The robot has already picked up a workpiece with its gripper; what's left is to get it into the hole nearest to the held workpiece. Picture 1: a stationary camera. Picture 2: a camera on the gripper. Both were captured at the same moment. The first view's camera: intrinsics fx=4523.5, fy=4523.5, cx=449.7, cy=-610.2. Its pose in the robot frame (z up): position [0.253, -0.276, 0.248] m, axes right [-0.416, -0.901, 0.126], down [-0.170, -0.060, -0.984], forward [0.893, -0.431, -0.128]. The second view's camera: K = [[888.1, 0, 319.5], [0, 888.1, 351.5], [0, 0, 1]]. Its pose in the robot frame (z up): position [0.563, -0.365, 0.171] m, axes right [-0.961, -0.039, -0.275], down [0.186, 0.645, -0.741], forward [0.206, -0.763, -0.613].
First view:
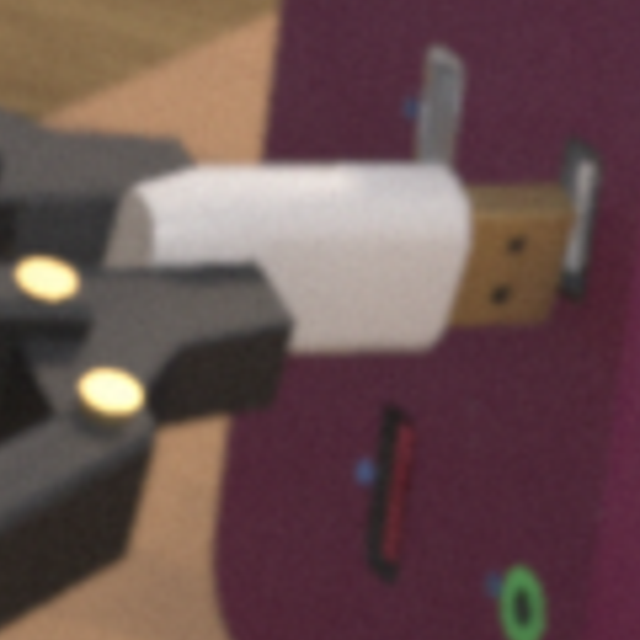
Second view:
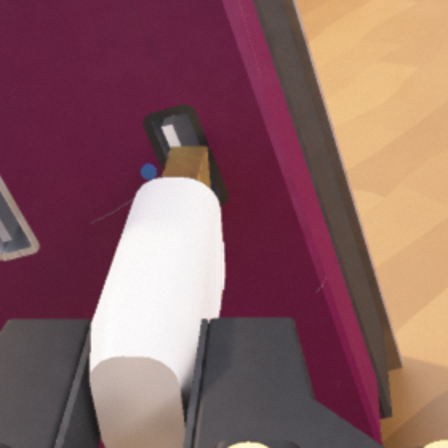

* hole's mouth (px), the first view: (575, 220)
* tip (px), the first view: (553, 253)
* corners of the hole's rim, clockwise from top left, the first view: (571, 146), (596, 162), (579, 294), (553, 276)
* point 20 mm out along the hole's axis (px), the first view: (377, 227)
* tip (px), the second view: (193, 188)
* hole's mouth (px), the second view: (187, 160)
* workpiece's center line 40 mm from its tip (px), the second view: (142, 399)
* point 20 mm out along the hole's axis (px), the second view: (166, 247)
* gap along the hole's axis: 0.16 cm
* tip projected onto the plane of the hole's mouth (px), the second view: (194, 182)
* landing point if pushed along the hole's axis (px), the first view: (569, 252)
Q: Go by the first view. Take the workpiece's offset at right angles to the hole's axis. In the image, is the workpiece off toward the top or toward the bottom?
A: Bottom
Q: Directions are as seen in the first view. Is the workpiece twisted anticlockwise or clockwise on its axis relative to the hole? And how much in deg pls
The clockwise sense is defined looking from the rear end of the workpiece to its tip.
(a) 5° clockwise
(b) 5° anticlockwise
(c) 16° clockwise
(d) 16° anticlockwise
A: c
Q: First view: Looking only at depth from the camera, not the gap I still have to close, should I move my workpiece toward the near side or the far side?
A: Toward the near side.
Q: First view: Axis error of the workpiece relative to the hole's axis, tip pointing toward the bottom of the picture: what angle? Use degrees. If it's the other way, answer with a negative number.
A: +1
